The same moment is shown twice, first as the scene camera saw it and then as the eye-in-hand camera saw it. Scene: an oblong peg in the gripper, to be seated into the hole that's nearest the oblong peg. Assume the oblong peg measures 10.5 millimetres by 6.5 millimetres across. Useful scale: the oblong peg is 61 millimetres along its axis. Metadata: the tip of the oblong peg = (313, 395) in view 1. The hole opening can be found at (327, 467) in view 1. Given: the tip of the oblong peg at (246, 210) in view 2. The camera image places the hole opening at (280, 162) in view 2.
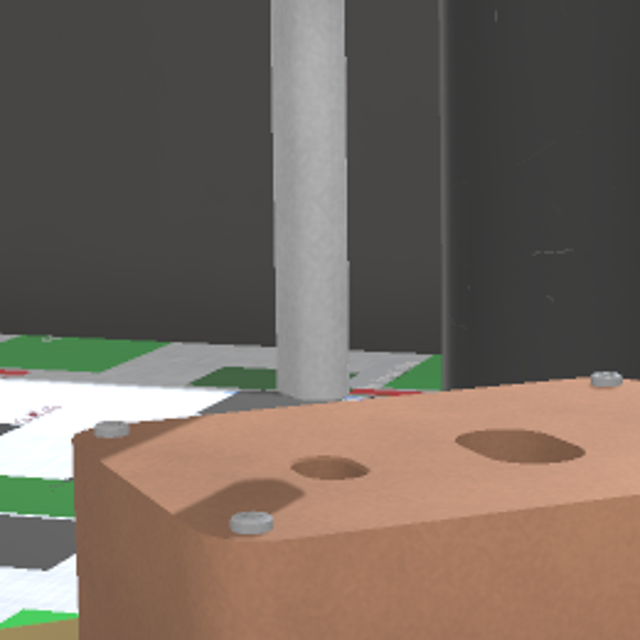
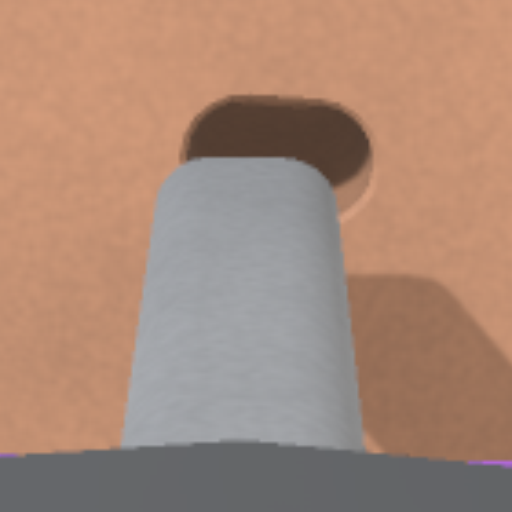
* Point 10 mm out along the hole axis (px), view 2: (281, 206)
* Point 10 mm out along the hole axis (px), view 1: (326, 382)
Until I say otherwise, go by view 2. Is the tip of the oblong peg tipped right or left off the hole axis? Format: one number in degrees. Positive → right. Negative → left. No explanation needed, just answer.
0
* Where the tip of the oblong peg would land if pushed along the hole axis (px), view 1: (314, 464)
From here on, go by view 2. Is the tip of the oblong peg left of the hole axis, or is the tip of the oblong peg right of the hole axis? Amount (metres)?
Left, 0.002 m
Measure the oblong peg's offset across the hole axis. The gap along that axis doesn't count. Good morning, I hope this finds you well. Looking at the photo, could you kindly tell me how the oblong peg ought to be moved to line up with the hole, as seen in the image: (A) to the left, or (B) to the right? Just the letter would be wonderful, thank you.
B
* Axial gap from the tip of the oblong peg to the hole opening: 0.008 m
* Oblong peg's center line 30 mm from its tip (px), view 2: (243, 385)
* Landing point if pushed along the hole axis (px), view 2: (247, 174)
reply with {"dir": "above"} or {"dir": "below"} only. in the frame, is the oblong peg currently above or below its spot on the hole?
{"dir": "below"}
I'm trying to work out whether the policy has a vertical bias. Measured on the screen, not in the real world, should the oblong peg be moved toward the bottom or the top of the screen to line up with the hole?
Top
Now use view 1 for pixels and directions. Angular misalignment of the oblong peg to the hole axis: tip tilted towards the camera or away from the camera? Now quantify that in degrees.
0°
